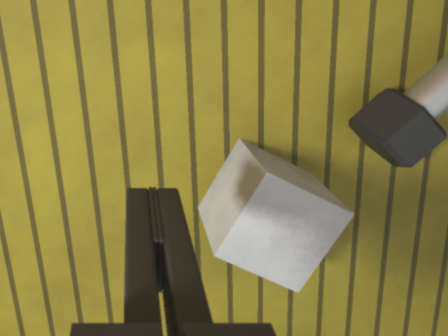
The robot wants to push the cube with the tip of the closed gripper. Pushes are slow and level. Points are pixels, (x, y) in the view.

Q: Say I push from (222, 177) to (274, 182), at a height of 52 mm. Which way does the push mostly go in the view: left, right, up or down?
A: right

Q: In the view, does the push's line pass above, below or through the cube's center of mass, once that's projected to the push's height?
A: Above it

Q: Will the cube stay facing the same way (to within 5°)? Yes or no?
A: No
